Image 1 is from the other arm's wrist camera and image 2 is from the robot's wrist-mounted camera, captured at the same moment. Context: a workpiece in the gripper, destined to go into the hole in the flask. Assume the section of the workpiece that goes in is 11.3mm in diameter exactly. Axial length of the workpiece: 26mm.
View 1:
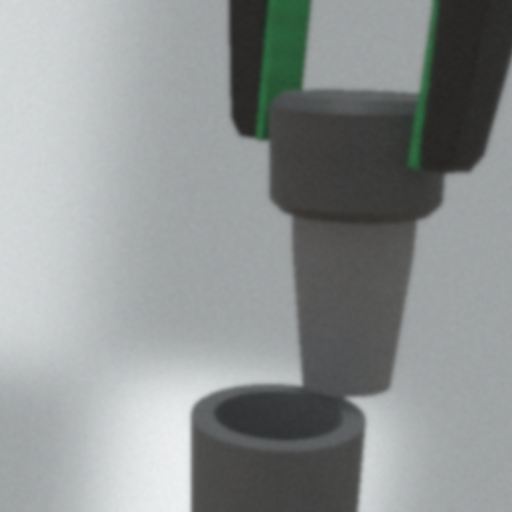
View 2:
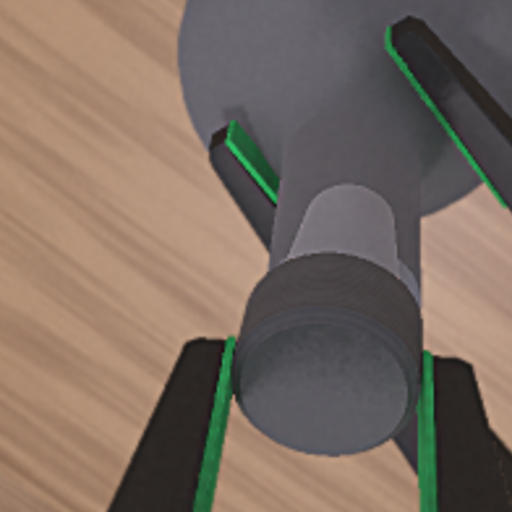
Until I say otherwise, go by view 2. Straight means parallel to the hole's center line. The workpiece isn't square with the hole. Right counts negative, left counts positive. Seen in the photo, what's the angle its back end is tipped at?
2.8°
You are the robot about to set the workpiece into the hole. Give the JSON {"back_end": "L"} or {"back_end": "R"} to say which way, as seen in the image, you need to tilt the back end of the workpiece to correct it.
{"back_end": "R"}
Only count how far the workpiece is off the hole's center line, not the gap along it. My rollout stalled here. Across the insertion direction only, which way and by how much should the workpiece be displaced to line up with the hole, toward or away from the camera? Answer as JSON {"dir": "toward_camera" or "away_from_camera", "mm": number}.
{"dir": "away_from_camera", "mm": 10.3}
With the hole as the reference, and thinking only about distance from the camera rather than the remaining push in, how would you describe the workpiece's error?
Closer to the camera than the target
